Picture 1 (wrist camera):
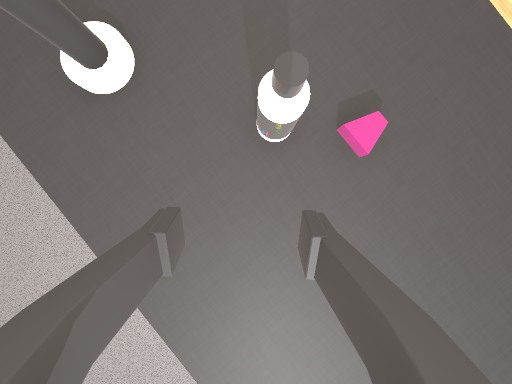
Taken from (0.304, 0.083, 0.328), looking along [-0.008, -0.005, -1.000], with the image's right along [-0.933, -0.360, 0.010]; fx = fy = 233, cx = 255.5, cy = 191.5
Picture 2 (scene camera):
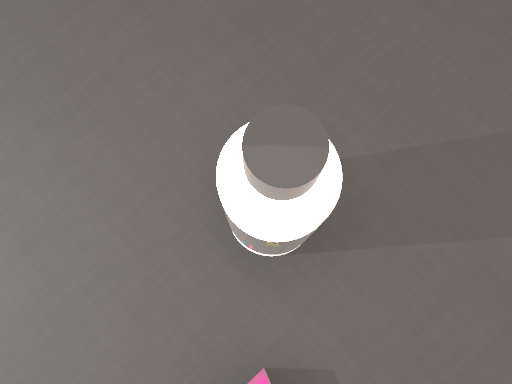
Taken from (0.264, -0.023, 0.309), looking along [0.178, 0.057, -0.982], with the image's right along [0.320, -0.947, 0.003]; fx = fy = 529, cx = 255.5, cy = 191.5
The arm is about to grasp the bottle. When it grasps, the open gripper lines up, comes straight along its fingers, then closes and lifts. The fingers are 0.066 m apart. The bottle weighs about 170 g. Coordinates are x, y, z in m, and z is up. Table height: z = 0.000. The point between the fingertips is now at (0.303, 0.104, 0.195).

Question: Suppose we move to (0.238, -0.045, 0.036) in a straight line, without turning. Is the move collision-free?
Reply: No
